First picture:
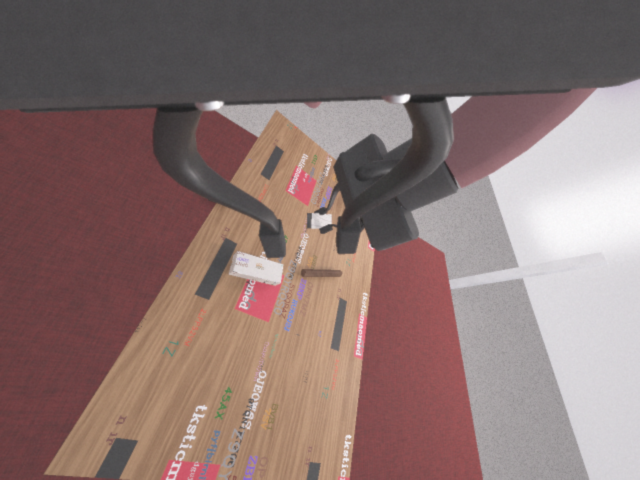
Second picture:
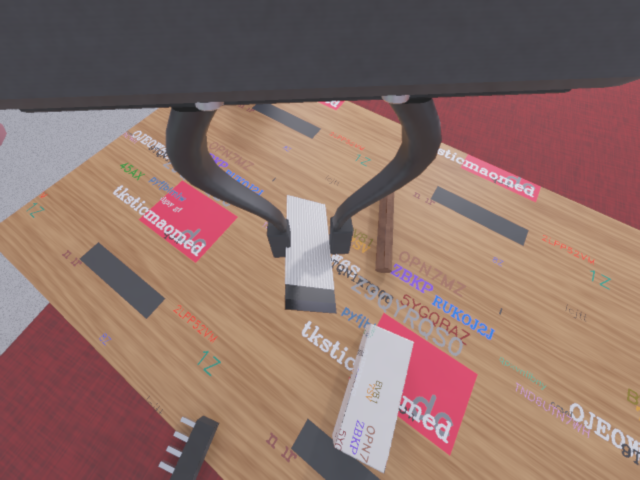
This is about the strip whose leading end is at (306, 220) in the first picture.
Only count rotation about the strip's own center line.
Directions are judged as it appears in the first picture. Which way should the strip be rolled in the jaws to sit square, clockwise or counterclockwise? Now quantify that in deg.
counterclockwise, 23 degrees
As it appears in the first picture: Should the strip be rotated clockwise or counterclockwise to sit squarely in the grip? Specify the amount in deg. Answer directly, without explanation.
counterclockwise, 23 degrees
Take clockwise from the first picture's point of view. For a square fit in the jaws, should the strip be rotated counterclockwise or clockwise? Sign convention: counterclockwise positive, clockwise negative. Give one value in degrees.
+23
